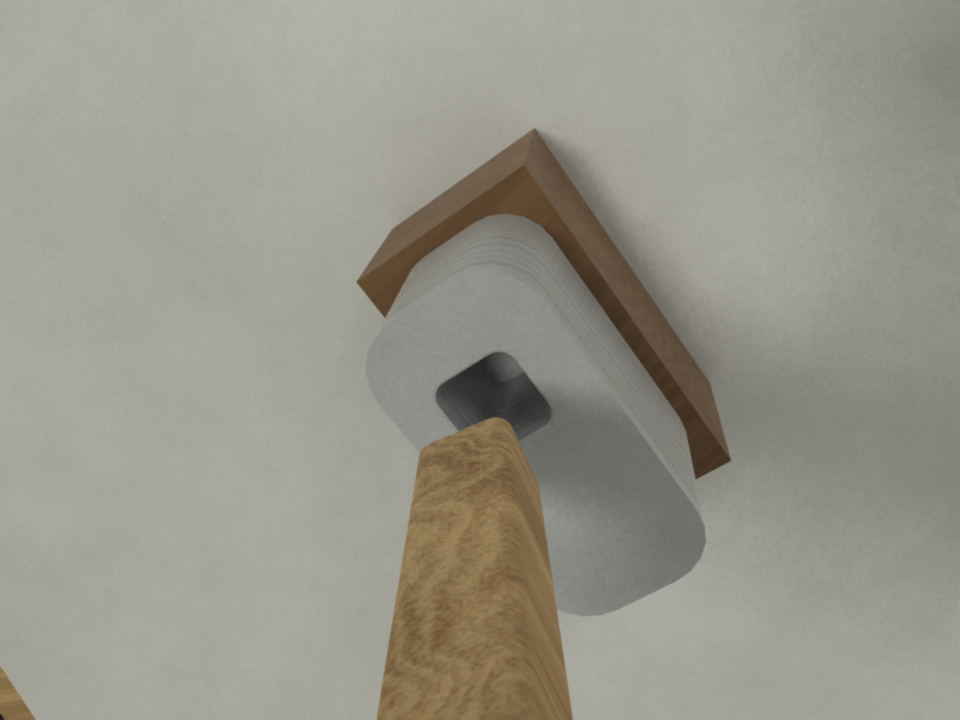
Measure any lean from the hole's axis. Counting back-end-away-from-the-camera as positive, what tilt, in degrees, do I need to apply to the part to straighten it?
9 degrees

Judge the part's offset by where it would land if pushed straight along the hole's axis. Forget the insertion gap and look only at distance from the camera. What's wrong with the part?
Too far from the camera.

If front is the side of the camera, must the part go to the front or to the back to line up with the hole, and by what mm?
To the front, 0.9 mm.

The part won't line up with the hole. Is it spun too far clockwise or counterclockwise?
It's spun 12° too far clockwise.

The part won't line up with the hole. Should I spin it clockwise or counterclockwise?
Spin it 12° counterclockwise.

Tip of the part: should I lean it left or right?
Right.

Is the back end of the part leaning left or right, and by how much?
Right, 5°
